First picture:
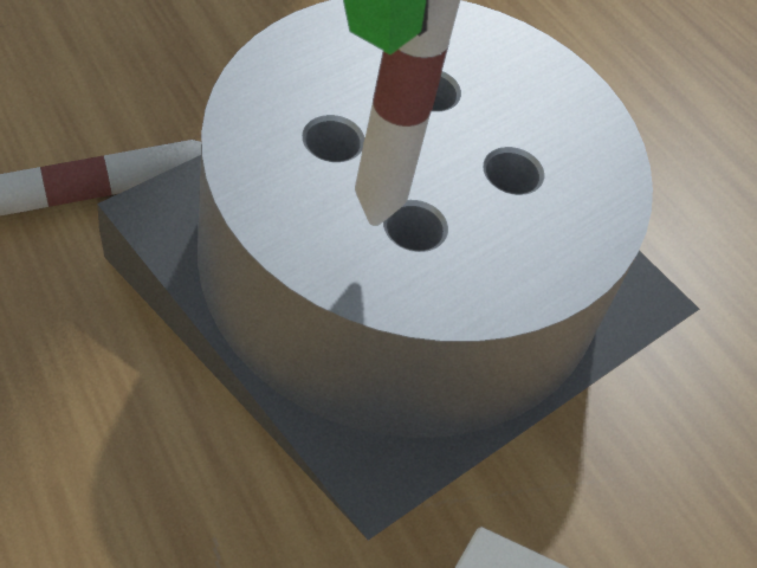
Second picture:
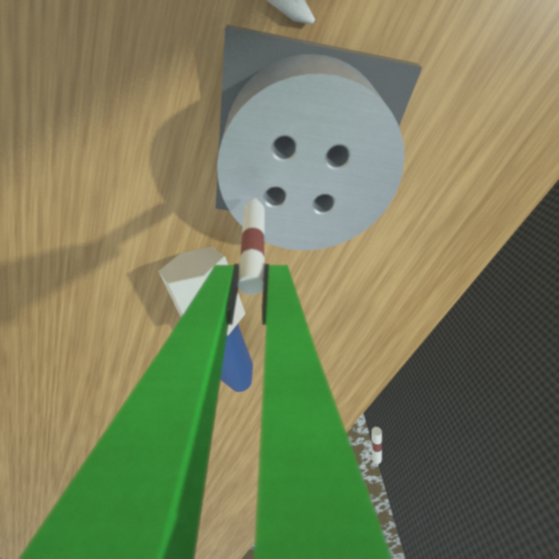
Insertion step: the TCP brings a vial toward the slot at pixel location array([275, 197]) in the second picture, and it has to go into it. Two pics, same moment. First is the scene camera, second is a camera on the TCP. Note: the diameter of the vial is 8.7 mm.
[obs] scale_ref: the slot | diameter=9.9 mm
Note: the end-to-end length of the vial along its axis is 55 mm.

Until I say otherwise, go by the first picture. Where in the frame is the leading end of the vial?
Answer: (374, 221)
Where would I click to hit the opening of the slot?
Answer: (415, 225)
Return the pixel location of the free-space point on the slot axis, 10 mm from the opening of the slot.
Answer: (425, 188)
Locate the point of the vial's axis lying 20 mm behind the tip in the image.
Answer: (394, 138)
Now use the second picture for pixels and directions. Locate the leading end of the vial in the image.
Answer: (254, 200)
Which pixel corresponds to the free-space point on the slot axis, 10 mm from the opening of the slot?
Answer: (275, 208)
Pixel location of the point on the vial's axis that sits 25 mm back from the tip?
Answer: (253, 233)
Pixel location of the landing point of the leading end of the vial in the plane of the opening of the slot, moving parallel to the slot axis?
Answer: (255, 192)
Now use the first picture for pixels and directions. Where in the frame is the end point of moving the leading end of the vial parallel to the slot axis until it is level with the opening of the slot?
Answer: (369, 246)
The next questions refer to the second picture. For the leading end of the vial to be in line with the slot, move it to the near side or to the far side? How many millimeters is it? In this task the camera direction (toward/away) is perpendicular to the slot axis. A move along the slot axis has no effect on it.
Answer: 2.1 mm to the far side
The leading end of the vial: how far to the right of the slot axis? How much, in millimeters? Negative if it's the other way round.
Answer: -9.5
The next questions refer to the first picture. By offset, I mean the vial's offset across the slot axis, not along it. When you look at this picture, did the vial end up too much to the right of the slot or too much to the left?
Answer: left
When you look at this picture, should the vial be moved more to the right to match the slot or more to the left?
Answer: right
